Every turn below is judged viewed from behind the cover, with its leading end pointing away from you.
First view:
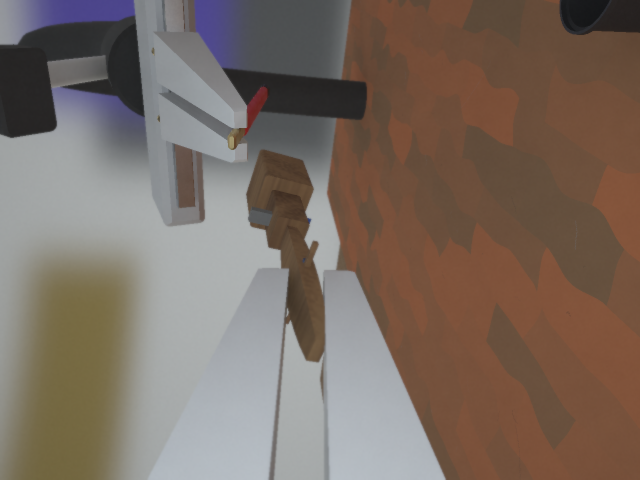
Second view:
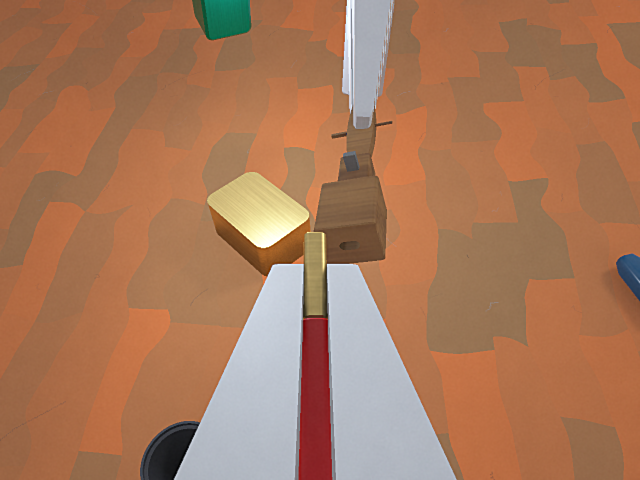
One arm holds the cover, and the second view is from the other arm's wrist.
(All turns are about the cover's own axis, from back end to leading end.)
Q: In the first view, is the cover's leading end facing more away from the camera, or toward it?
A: away

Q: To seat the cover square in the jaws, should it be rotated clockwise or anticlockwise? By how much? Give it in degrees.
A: 17.7° anticlockwise
